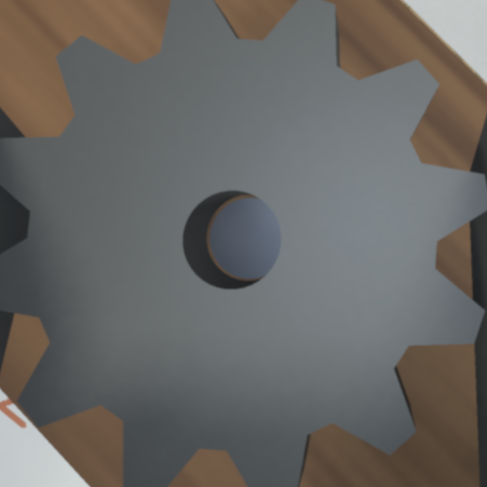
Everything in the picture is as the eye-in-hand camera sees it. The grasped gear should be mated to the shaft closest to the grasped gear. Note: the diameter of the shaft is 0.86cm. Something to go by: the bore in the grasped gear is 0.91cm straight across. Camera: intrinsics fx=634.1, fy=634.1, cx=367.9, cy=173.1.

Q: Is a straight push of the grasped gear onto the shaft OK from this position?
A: Yes. It's lined up and straight, so push it straight on.
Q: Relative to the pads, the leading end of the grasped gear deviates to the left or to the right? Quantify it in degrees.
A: 0 deg
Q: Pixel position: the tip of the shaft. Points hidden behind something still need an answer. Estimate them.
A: (250, 238)
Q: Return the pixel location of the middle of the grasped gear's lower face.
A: (249, 237)
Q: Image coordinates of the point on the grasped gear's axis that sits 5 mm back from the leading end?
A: (240, 238)
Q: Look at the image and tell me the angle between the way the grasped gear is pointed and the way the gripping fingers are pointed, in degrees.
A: 65 deg
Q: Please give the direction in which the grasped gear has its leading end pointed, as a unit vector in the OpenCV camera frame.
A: [0.00, 0.08, 1.00]
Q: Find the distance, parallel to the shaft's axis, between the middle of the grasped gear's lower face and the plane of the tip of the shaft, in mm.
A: Unclear from nearly end-on: about 0 to 2 mm. A look from the side would settle it.
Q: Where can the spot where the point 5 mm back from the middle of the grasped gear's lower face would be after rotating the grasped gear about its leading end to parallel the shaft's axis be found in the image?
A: (240, 238)
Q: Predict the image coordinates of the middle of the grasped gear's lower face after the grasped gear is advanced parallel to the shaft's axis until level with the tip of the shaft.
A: (250, 237)
